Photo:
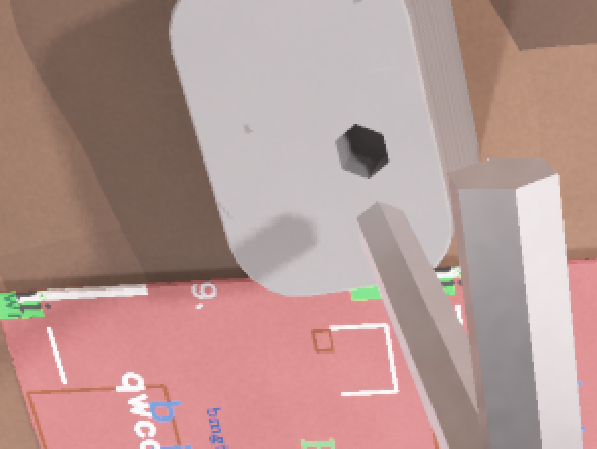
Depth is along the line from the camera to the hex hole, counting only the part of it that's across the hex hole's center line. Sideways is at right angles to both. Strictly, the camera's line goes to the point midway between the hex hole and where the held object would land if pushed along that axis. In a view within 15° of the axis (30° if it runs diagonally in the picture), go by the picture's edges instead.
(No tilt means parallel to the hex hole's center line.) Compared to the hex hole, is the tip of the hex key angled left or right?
Left.

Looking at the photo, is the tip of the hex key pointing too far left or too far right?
It's pointing too far left.

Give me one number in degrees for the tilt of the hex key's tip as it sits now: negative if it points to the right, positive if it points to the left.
+14°

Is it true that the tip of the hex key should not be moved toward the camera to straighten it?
No

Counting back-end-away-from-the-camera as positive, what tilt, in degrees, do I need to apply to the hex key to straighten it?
11 degrees

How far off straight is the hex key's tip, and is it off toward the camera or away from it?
11°, away from the camera

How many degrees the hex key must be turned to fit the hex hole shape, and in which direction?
4° counterclockwise

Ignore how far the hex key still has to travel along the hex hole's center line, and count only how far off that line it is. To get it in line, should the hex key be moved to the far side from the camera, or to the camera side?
To the camera side, 1.0 mm.

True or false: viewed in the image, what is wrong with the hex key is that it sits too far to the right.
True

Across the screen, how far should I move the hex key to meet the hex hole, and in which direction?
6.4 mm to the left

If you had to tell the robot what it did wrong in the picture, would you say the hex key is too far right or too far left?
I'd say it's too far right.
